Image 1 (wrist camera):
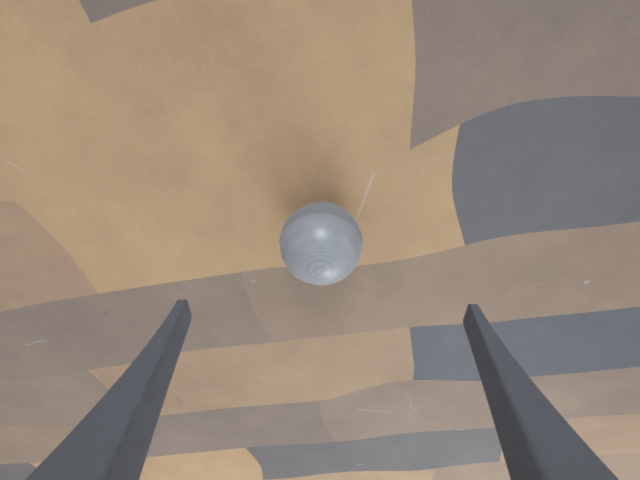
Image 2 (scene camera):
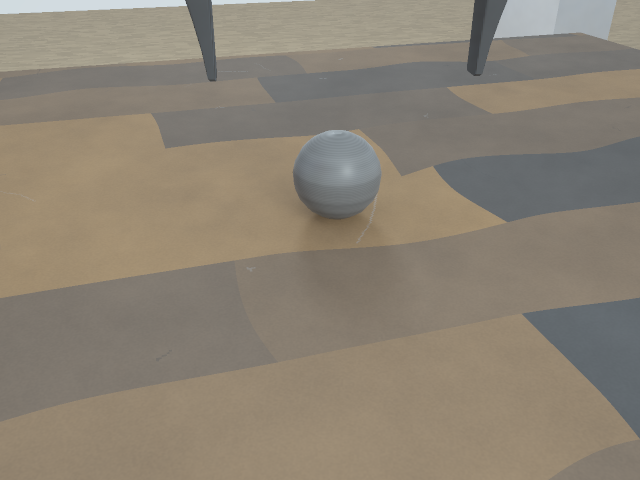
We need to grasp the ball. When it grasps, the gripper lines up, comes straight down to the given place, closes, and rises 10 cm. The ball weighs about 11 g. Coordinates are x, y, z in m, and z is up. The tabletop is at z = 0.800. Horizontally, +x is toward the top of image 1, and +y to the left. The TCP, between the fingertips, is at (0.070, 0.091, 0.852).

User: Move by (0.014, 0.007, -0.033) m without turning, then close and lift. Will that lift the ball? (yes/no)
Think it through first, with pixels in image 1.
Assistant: Open fingertips: (188, 213) and (430, 216)
Their height above the table: 0.019 m
Way in: clear.
The fingers overlap it by 0.009 m from their tips.
They meet a corner or a slope.
That's too steep for friction to hold.
Answer: no

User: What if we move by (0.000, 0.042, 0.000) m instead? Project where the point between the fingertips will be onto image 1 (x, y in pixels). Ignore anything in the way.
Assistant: (197, 308)
